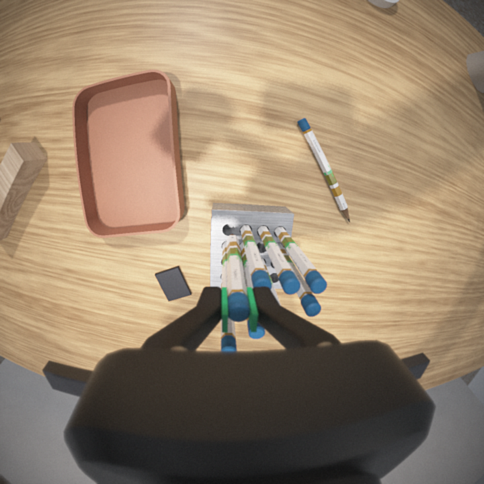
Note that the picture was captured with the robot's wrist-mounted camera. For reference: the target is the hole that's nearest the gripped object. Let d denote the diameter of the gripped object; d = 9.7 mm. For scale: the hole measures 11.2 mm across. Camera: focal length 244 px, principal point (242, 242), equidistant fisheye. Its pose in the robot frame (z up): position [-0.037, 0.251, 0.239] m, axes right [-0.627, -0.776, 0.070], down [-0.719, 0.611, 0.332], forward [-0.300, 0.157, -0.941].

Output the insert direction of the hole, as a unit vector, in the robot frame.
[0.00, 0.00, -1.00]
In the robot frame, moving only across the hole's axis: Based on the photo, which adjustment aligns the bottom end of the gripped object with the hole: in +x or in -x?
+x
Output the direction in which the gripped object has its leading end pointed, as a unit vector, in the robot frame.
[-0.02, 0.01, -1.00]
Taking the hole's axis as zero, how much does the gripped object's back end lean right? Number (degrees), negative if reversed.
0
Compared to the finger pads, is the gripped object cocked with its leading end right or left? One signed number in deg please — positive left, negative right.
-1
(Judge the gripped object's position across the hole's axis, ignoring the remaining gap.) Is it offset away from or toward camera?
Away
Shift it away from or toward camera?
Toward
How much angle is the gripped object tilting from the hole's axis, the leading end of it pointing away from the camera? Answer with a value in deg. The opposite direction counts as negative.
1
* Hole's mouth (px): (228, 229)
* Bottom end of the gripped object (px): (232, 233)
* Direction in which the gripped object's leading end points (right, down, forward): [-0.06, -0.31, 0.95]
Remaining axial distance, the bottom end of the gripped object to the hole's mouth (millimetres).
Unclear at this size: roughly 0 to 13 mm. A closer look would settle it.
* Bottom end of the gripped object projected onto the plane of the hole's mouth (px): (232, 233)
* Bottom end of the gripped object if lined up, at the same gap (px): (228, 230)
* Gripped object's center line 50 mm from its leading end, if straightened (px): (234, 255)
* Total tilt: 1°
